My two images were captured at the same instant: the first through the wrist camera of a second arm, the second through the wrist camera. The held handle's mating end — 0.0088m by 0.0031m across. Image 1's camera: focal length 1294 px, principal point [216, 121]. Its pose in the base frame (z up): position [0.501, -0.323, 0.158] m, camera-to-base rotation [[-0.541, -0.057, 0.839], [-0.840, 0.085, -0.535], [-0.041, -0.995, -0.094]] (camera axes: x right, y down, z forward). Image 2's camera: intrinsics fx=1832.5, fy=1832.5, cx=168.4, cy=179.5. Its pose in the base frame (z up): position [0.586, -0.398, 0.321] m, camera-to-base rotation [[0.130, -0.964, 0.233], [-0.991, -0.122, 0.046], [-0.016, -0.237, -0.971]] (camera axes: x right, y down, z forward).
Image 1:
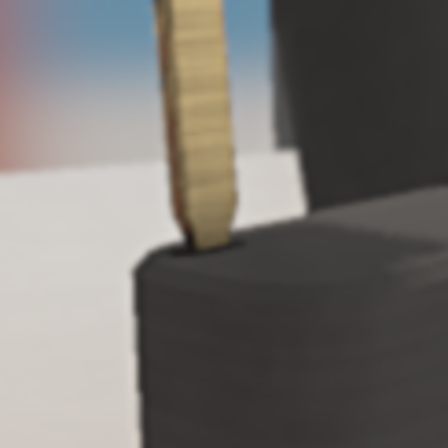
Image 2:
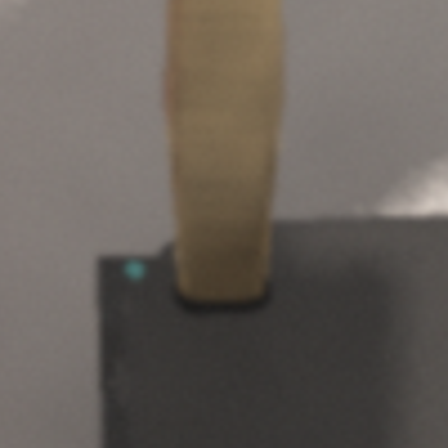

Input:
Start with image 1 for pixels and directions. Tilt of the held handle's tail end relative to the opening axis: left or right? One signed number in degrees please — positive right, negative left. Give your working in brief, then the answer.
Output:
Bottom at [208, 245]
20 mm back along its center line: [192, 62]
If it were straight, that would be at [200, 62]
The difference has a component of 7.5 px left
At about 9.25 px/mm, that's 7.5 / 9.25 = 0.8 mm
Its tail end leans asin(0.8 / 20) = 2° that way, so its bottom points right
=> -2

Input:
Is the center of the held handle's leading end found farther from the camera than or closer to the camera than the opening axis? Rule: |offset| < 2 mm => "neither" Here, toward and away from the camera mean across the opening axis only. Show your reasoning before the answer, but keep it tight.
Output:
Bottom at [208, 245], opening at [207, 248]
Gap along the axis ≈ 0.3 mm
Pushed straight in, it lands at [208, 248]
Its miss has a component of 0.1 px closer to the camera
Scale that way ≈ 1.75 px/mm
Offset = 0.1 / 1.75 = 0.1 mm
=> neither
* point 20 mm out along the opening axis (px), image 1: [200, 65]
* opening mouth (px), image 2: [222, 292]
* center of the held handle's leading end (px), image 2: [222, 292]
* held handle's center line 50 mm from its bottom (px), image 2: [223, 147]
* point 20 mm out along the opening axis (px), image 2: [224, 254]
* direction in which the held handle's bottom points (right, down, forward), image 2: [0.03, 0.29, 0.96]
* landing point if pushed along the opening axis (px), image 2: [222, 292]
